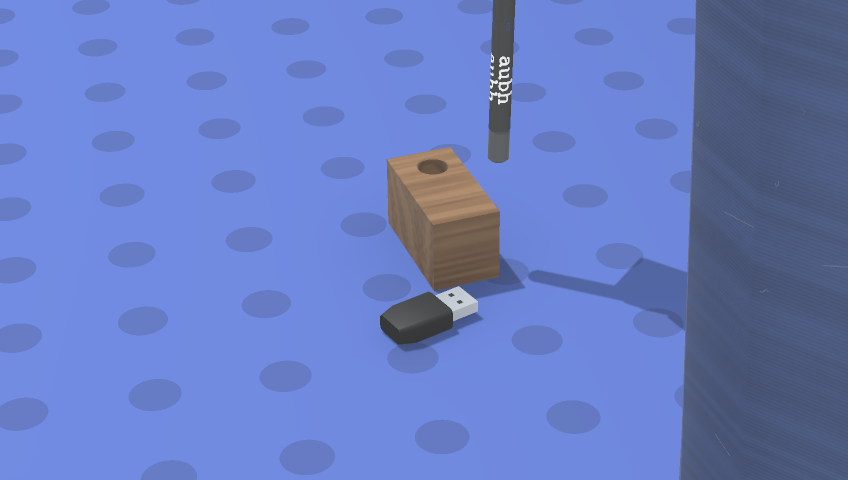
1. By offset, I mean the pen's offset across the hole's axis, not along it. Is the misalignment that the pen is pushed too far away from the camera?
No

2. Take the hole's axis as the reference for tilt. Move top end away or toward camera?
toward

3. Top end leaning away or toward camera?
away

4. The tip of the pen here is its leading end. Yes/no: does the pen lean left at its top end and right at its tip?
no

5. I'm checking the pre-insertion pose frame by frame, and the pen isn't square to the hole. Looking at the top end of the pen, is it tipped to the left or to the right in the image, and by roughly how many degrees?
To the right, about 2°

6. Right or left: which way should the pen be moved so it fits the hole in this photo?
left

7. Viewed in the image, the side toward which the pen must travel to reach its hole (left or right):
Left
